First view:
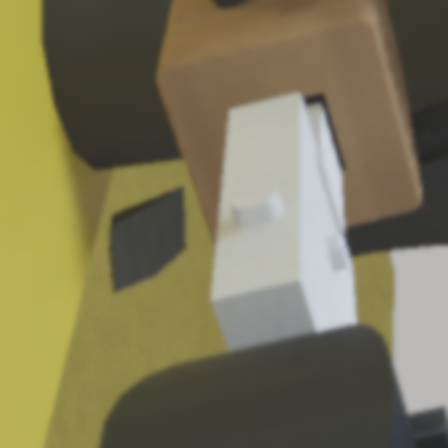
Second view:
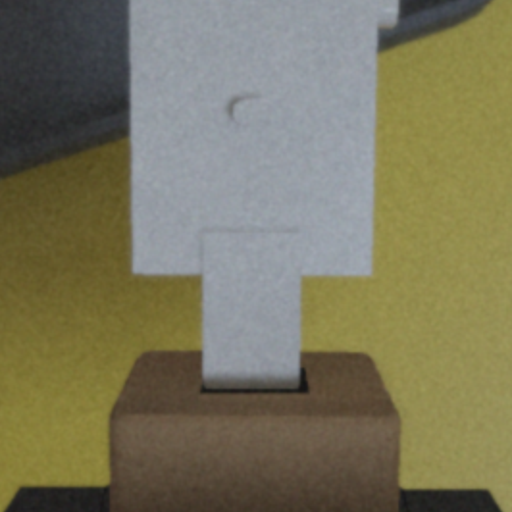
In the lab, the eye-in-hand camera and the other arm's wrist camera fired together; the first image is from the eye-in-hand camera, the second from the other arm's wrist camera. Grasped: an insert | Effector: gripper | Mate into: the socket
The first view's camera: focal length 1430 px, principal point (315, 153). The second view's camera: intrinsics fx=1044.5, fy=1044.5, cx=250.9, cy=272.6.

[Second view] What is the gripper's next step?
It's lined up and straight, so slide it straight in.
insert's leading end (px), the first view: (292, 145)
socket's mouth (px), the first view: (292, 141)
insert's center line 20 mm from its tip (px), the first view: (292, 269)
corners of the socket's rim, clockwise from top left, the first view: (236, 113), (323, 92), (346, 169), (261, 190)
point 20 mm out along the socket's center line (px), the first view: (290, 265)
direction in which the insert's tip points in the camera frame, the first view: [-0.01, -0.46, 0.89]
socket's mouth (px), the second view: (255, 379)
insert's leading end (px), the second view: (251, 377)
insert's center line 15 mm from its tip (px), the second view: (252, 170)
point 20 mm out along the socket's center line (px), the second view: (256, 100)
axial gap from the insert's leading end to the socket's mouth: 0.2 mm
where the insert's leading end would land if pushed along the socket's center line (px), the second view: (251, 379)
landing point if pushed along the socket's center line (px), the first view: (292, 144)
